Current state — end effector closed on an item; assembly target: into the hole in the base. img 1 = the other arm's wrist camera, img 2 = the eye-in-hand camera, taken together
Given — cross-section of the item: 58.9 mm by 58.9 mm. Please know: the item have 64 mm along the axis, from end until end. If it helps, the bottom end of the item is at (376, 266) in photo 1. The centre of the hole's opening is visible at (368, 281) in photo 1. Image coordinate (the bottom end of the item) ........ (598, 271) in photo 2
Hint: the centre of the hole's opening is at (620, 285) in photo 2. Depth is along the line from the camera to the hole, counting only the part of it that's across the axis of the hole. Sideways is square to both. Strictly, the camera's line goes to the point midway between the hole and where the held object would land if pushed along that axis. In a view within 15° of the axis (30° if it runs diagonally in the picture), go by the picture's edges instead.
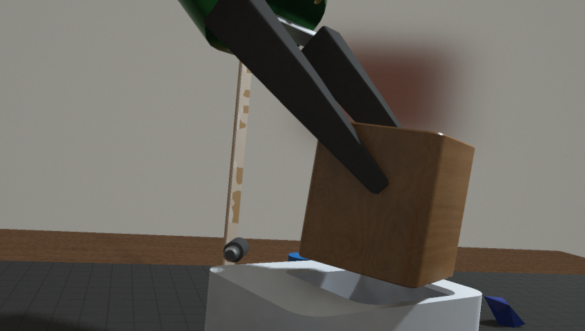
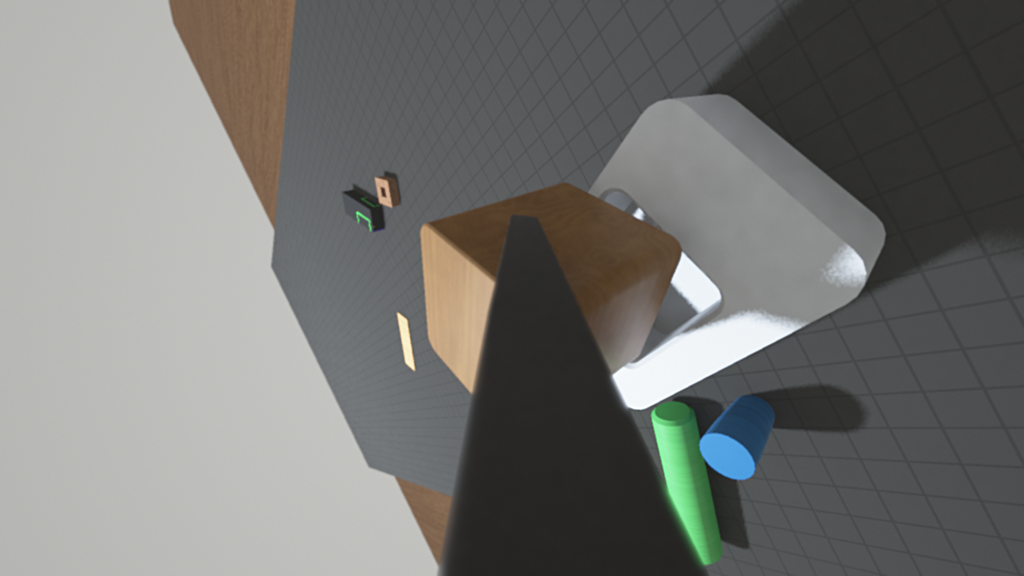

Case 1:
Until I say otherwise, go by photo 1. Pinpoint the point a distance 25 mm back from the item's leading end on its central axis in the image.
(385, 214)
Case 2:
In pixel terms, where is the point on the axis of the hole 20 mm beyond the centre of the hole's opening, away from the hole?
(372, 241)
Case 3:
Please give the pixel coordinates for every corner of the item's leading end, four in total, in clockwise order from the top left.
(294, 255), (350, 248), (453, 276), (413, 289)
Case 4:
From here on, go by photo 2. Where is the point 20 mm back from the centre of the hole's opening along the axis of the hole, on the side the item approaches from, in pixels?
(593, 302)
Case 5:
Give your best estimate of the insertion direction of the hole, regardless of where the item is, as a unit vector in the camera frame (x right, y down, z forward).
[0.72, -0.34, 0.60]
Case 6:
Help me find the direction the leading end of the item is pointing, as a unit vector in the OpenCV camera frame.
[0.76, -0.35, 0.54]
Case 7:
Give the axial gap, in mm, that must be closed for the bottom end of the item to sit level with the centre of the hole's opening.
10.2 mm
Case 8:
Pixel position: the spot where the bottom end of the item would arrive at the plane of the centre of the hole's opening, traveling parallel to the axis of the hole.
(612, 263)
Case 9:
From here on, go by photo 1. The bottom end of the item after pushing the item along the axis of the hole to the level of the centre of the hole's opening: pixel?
(374, 287)
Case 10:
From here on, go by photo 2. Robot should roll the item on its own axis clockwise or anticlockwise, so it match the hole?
clockwise
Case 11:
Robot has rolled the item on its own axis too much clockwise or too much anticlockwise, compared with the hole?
anticlockwise
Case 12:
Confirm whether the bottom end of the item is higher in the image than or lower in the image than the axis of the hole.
higher
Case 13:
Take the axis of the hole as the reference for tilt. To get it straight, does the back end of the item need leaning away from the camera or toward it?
Toward the camera
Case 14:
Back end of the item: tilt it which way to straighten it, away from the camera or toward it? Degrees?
Toward the camera, 4°
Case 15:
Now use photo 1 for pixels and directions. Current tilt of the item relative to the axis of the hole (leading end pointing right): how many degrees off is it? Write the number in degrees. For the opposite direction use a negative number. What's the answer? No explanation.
-4
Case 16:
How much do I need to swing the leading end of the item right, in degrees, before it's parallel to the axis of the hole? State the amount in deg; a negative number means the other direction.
4
